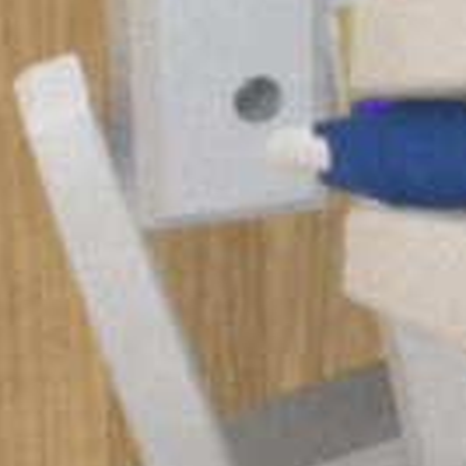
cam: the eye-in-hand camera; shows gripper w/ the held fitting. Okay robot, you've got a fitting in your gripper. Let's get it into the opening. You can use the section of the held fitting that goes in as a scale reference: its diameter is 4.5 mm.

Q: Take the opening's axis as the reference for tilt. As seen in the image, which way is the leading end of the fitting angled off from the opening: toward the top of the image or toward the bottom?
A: bottom

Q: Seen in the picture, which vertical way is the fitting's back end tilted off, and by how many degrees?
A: Up, 19°

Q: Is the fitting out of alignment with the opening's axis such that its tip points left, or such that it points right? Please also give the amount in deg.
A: Left, 8°

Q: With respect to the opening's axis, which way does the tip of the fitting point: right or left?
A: Left

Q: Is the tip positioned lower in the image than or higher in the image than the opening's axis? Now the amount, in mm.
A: Lower, 1 mm

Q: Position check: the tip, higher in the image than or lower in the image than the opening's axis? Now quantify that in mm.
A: Lower, 1 mm
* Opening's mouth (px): (258, 100)
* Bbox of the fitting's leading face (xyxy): [266, 125, 309, 173]
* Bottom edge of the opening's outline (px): (258, 124)
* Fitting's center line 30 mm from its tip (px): (440, 154)
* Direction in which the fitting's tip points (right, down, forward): [-0.41, -0.02, 0.91]
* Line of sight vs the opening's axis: 25°
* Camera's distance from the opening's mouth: 16.8 cm
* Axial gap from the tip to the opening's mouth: 11 mm
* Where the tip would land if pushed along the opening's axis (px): (256, 110)
